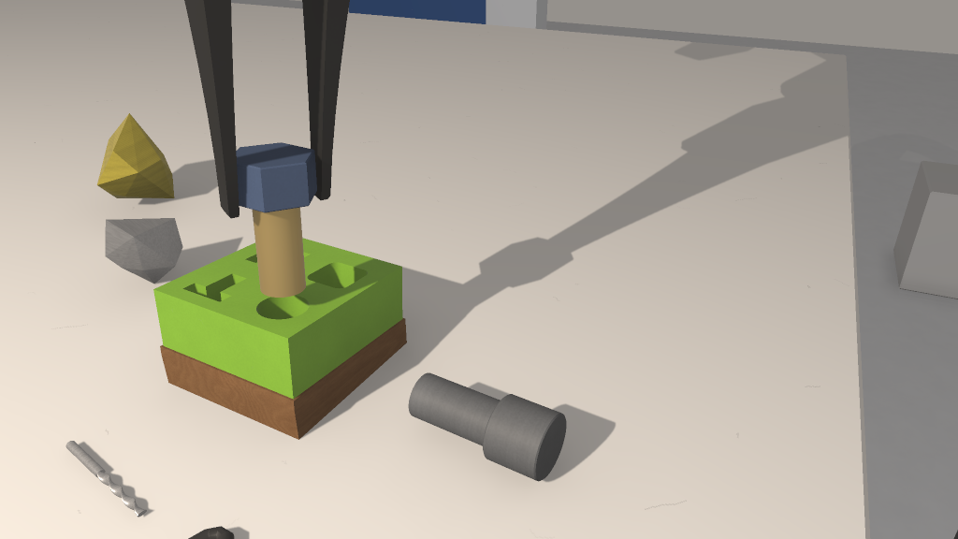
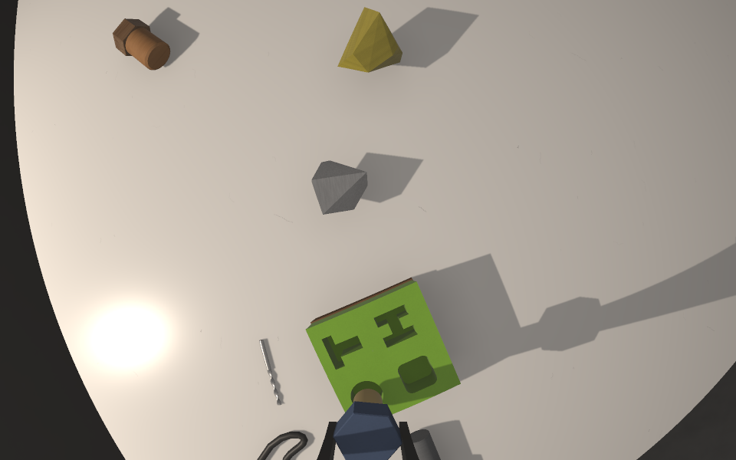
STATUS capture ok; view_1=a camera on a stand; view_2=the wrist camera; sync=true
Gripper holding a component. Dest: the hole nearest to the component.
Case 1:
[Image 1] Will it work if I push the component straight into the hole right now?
Yes. It's lined up and straight, so guide it straight in.
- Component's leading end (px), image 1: (283, 287)
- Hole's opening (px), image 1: (283, 306)
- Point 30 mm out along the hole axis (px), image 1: (276, 235)
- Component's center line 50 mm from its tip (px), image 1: (272, 160)
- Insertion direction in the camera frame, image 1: [-0.04, 0.90, 0.43]
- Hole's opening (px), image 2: (367, 396)
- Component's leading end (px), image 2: (367, 402)
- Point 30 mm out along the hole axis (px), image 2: (366, 414)
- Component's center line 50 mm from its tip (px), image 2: (367, 439)
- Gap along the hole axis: 9 mm
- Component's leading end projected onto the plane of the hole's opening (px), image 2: (367, 397)
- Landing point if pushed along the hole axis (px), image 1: (285, 307)
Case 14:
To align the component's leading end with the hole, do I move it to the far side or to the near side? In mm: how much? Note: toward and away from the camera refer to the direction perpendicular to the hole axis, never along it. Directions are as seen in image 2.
Near side, 1 mm
